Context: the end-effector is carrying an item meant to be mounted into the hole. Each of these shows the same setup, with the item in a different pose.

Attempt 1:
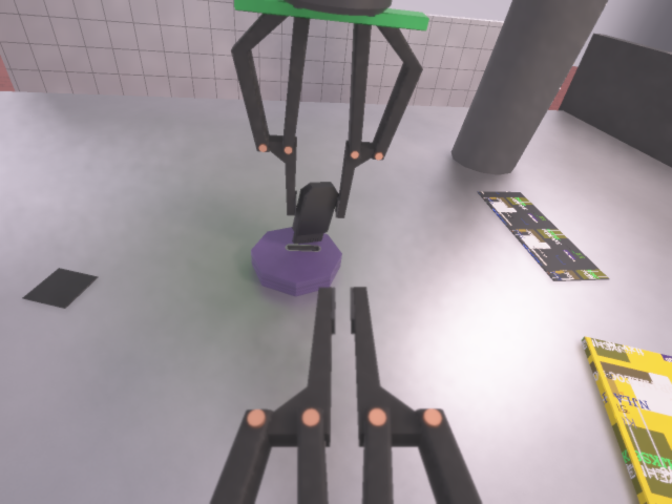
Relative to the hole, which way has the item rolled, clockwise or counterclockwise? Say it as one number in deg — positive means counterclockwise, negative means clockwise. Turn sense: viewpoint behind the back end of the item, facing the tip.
23

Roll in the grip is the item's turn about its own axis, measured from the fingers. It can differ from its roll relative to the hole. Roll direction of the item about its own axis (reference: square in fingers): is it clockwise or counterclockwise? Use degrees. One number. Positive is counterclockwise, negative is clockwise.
22

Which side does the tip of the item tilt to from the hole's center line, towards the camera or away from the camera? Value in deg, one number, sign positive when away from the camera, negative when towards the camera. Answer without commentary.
3
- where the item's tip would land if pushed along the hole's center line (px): (306,244)

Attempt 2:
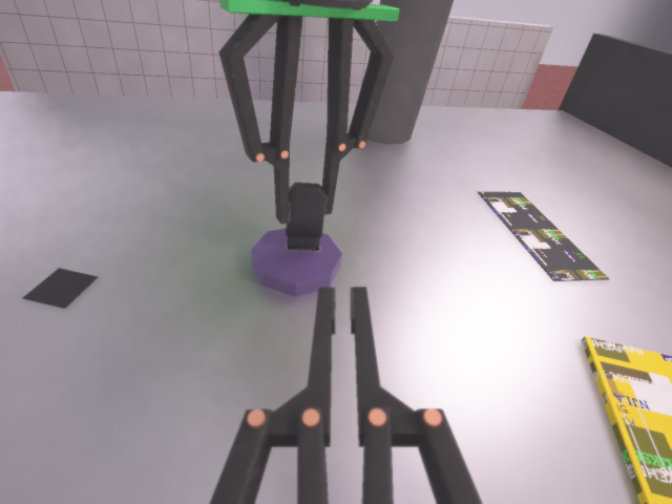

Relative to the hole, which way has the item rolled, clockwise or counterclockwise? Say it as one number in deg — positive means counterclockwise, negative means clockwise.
0

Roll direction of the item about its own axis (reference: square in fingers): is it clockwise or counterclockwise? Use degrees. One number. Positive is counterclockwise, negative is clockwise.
-26

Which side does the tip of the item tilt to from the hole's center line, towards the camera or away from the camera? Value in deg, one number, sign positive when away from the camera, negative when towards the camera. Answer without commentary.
0
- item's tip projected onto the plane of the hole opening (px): (303,247)

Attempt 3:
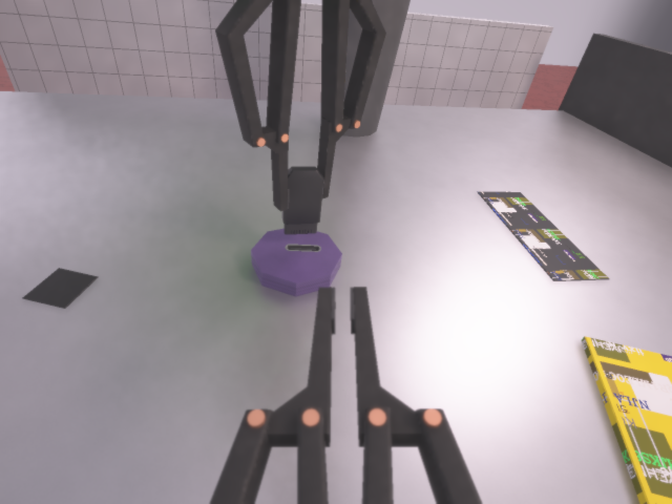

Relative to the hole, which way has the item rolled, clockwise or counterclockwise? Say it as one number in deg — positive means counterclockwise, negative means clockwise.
10

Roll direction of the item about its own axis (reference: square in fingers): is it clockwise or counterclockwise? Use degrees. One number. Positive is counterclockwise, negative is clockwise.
-24

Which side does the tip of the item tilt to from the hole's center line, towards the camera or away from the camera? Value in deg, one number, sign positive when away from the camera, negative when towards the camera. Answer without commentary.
-2
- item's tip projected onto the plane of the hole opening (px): (299,247)

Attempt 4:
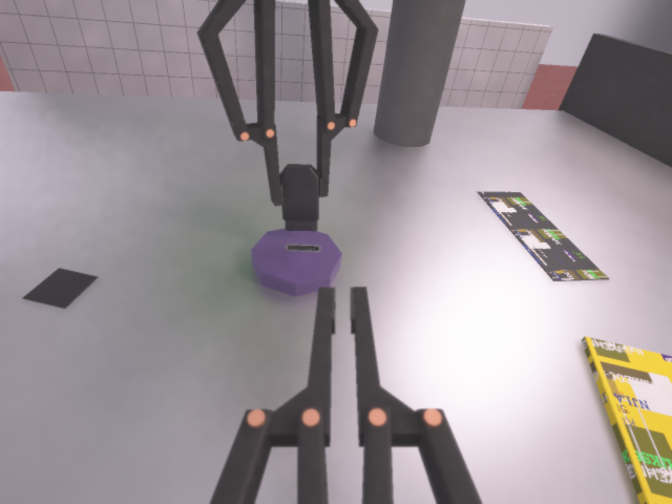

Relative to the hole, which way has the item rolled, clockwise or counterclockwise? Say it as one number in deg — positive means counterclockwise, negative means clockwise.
-4

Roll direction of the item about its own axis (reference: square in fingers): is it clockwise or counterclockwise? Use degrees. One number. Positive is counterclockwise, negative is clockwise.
-24

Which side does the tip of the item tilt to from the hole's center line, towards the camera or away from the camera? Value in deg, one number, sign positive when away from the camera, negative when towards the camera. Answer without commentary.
-2
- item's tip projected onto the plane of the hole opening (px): (300,242)

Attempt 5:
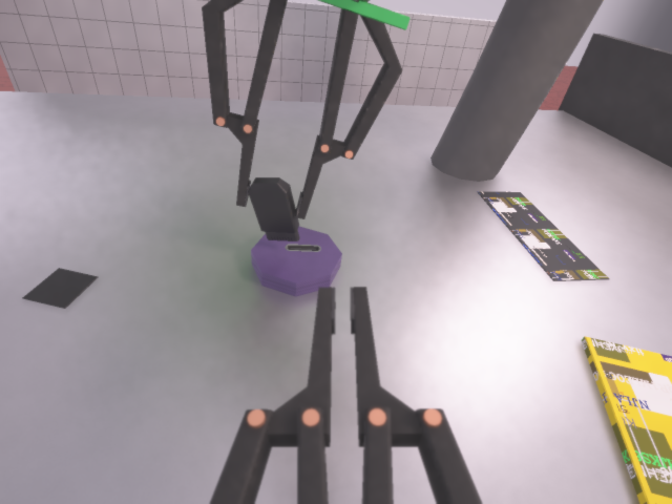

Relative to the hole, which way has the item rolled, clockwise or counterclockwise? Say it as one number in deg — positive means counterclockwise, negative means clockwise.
-14

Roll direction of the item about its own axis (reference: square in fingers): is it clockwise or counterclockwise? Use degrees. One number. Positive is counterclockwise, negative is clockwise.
-12

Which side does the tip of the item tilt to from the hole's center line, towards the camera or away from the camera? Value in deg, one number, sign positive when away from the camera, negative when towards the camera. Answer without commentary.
6
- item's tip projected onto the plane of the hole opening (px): (283,251)

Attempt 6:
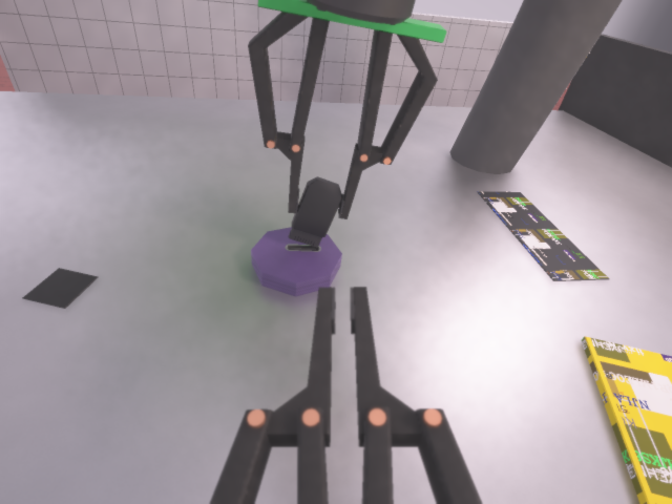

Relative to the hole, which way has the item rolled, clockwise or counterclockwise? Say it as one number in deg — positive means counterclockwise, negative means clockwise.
0

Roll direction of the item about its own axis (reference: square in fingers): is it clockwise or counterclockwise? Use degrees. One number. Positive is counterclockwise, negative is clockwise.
0

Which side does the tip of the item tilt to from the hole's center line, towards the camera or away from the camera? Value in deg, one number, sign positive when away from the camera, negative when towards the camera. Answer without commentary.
-9
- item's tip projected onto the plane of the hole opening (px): (303,246)

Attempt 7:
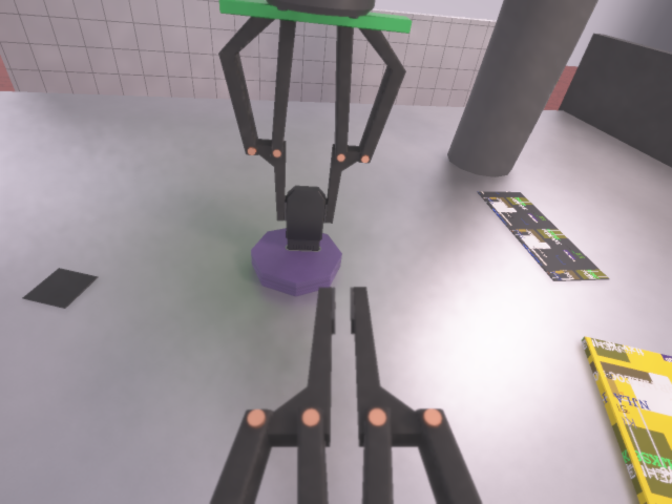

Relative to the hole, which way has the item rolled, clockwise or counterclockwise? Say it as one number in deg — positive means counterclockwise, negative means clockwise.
0

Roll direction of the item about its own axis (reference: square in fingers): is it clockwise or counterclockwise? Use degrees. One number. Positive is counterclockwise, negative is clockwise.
0

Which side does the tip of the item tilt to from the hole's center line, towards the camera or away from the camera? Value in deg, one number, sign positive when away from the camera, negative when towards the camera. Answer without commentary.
0
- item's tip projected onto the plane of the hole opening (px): (303,247)

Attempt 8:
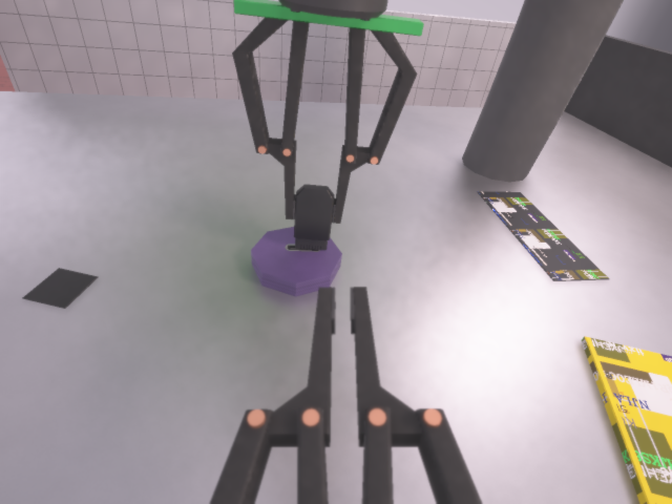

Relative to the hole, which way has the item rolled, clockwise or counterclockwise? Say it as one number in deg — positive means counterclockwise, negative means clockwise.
-3

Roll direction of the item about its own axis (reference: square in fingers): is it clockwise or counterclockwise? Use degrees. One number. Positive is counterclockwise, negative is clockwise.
0

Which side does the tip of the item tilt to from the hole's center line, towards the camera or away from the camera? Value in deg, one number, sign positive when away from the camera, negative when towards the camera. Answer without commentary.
-3
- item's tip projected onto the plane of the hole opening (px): (310,247)
